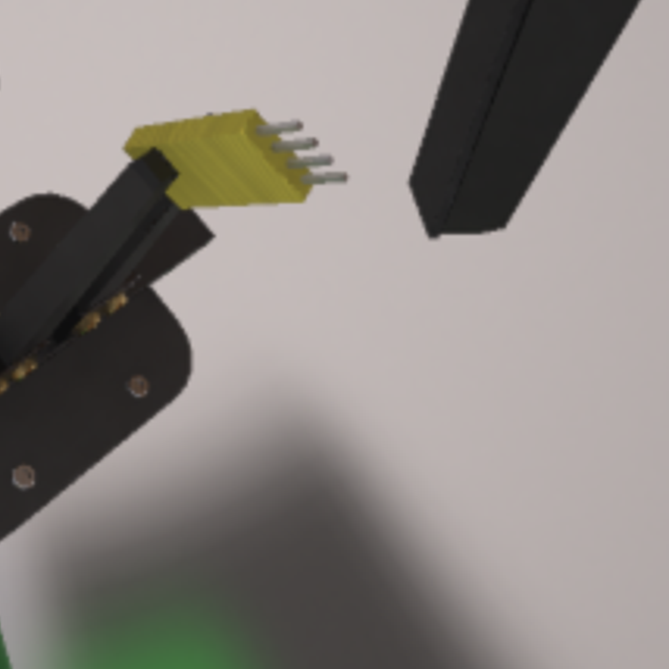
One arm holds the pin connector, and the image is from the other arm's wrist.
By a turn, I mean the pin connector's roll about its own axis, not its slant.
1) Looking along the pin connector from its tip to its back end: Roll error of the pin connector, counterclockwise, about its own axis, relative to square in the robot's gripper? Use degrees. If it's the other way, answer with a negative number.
24
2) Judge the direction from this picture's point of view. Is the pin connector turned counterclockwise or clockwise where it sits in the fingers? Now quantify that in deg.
counterclockwise, 24 degrees
